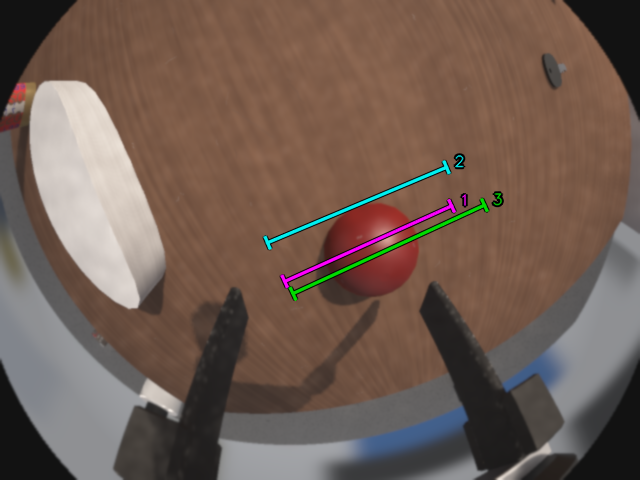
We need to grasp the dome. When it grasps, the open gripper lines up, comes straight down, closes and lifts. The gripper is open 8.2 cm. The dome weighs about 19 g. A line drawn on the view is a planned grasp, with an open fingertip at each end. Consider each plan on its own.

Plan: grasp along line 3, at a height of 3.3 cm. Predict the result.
The fingers miss it, and close on air.

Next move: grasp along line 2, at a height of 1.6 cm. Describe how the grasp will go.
The fingers miss it, and close on air.
